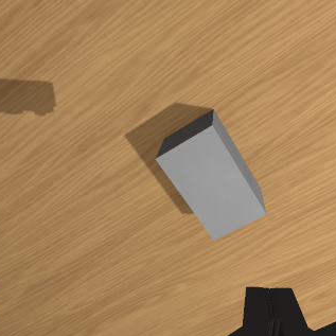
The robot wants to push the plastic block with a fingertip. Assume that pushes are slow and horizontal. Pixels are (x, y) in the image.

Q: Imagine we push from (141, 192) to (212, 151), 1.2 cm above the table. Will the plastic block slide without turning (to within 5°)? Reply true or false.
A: false
